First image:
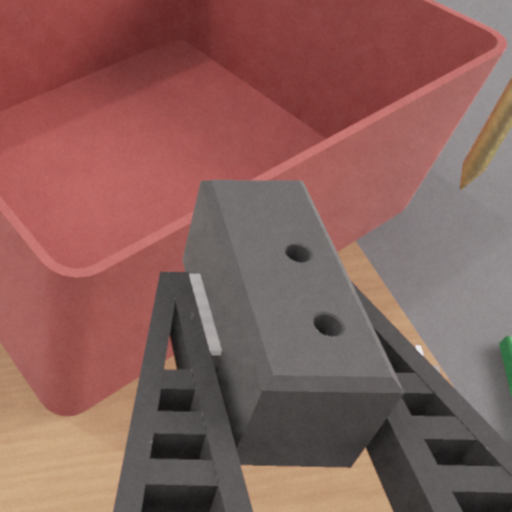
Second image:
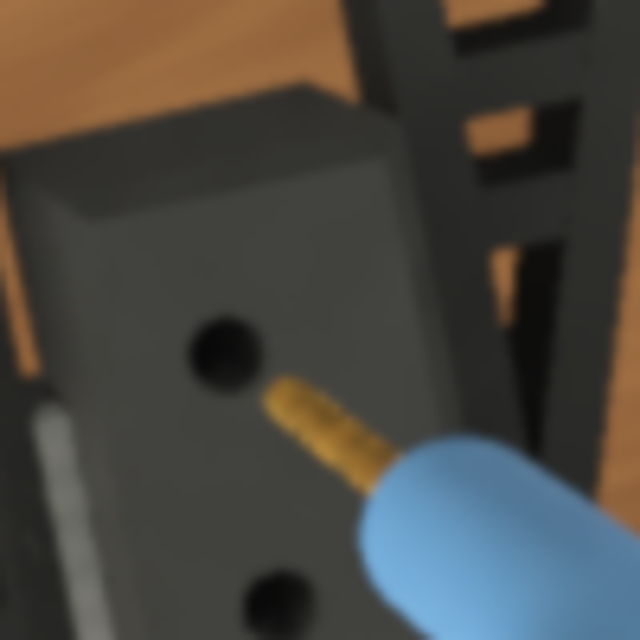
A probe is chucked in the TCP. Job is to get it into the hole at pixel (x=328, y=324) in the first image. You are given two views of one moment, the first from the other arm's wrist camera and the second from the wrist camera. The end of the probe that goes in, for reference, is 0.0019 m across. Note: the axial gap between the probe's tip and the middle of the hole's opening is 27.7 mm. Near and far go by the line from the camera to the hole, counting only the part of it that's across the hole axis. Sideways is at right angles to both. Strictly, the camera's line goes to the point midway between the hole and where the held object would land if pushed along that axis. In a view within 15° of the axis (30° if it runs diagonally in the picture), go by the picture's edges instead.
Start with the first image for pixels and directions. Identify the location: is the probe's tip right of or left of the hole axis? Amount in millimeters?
5.1 mm right
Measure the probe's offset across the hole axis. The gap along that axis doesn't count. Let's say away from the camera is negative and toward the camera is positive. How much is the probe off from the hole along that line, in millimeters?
+1.3 mm
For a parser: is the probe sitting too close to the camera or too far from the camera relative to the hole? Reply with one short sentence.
It is too close to the camera.
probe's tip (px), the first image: (461, 188)
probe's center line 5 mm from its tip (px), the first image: (484, 148)
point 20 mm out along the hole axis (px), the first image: (382, 215)
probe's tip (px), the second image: (273, 388)
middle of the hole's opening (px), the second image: (227, 355)
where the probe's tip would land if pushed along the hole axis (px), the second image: (146, 287)
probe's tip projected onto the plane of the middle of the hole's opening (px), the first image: (364, 351)
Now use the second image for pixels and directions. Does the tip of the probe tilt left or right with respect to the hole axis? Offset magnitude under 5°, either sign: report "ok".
ok
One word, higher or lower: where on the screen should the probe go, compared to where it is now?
lower
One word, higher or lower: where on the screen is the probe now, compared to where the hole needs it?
higher
